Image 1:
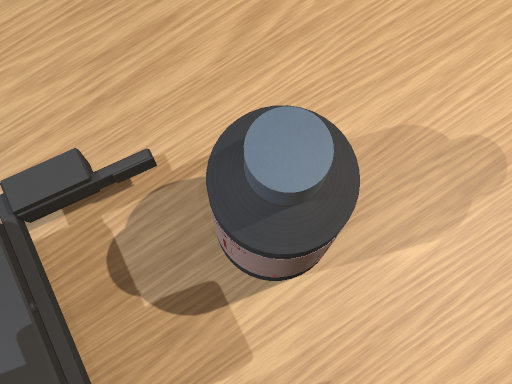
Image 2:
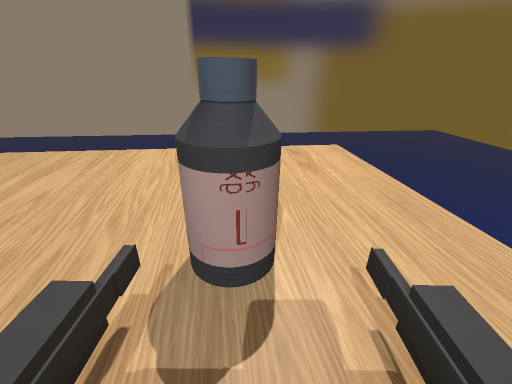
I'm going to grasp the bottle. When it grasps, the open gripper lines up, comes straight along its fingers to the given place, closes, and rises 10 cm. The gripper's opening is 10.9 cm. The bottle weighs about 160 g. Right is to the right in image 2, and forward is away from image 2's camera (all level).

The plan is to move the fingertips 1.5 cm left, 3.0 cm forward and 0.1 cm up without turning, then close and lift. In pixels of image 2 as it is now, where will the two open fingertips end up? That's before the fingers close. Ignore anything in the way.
[134, 218] and [322, 221]

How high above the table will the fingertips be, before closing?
3.3 cm

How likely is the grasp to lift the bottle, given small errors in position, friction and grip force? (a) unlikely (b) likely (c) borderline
c

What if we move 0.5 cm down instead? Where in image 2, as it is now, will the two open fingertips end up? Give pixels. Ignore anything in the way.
[140, 263] and [366, 266]

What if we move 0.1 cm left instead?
[135, 254] and [365, 257]
